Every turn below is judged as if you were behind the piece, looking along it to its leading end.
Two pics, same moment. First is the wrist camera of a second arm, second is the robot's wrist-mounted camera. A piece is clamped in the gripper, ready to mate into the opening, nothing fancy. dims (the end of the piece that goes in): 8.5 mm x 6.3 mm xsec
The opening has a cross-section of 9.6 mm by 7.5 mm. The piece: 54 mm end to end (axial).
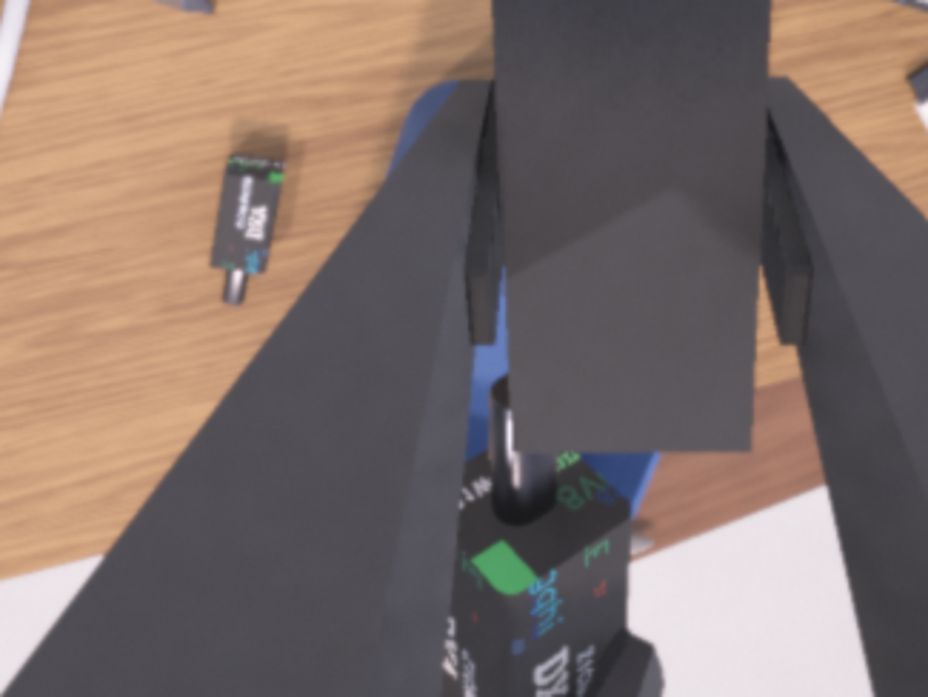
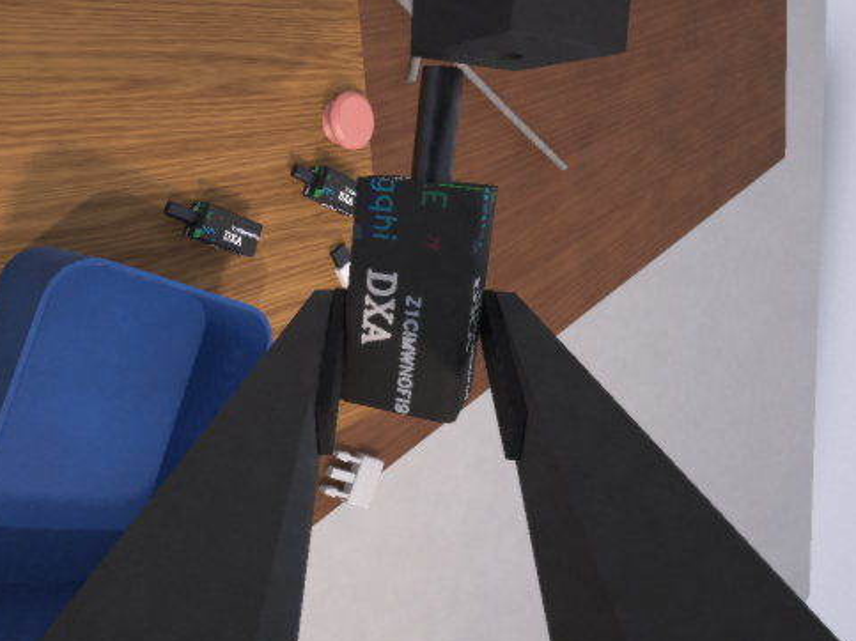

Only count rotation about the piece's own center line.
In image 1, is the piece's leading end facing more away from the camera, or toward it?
Toward
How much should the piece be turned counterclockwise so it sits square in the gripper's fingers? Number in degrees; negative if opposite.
-16
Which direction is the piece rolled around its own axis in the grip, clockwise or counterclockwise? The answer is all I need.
Counterclockwise
